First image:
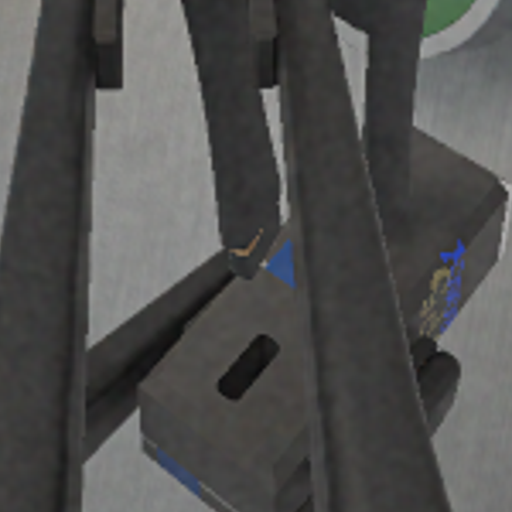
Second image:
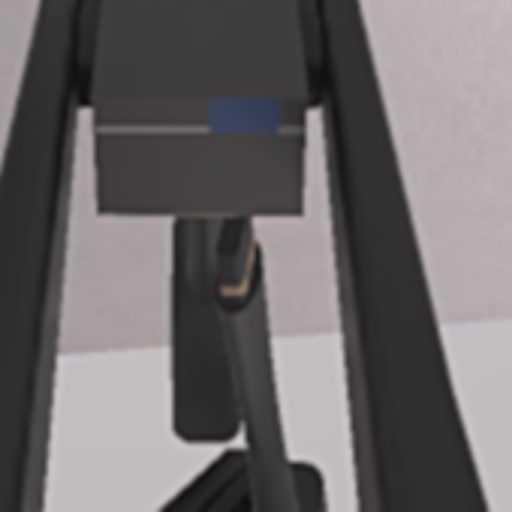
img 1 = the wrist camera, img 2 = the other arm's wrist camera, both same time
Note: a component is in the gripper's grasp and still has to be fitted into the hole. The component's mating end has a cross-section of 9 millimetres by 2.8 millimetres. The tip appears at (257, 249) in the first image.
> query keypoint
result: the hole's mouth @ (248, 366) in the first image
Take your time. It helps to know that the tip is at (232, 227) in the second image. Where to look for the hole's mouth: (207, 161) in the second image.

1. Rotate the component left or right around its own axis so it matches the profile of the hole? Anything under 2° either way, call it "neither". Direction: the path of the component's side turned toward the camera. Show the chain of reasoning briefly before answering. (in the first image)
Across its tip, its midline runs from (247, 245) to (267, 253)
Matched to the hole, that would run from (248, 243) to (266, 254)
So it's rolled about 11° right
Answer: left

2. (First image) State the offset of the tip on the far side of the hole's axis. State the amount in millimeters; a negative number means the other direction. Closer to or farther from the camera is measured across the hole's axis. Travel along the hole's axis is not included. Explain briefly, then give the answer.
The first image: tip at (257, 249), hole at (248, 366)
The second image: tip at (232, 227), hole at (207, 161)
Let g be the gap along the axis, d the offset away from the first image's camera, and s the offset to the right in the first image
s ≈ 0.9 mm
In the first image it looks 12.5 mm out along the axis: 0.52 g + 0.85 d = 12.5
In the second image it looks 7.1 mm out along the axis: 0.75 g - 0.54 d - 0.39 s = 7.1
Solving: g = 14.2 mm, d = 6.0 mm
Answer: 6.0

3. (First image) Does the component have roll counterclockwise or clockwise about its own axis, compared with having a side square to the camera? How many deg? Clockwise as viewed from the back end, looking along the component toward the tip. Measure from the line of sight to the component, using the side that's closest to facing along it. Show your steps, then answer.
Across its tip, its midline runs from (247, 245) to (267, 253)
Square to the camera, that would run from (246, 251) to (268, 247)
So it's rolled about 34° clockwise
Answer: clockwise, 34°

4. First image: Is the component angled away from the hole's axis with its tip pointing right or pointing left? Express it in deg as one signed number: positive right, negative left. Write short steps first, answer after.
Tip at (257, 249)
30 mm back along its center line: (226, 62)
If it were straight, that would be at (260, 72)
The difference has a component of 33.7 px left
At about 9.5 px/mm, that's 33.7 / 9.5 = 3.5 mm
Its back end leans asin(3.5 / 30) = 7° that way, so its tip points right
Answer: 7

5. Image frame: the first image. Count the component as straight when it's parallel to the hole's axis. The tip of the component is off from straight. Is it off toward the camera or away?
toward

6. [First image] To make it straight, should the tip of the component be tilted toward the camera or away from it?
The tip should be tilted 3° away from the camera.

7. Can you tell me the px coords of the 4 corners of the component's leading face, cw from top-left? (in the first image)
(263, 218), (283, 225), (251, 281), (230, 273)

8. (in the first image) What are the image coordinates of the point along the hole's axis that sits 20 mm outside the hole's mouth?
(249, 263)

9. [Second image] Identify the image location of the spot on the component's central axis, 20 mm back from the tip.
(252, 358)

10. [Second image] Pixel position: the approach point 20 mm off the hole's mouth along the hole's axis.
(207, 302)

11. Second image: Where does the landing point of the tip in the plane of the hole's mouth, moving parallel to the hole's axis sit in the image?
(233, 127)

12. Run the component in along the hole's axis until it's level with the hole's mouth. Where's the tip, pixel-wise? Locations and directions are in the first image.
(256, 321)
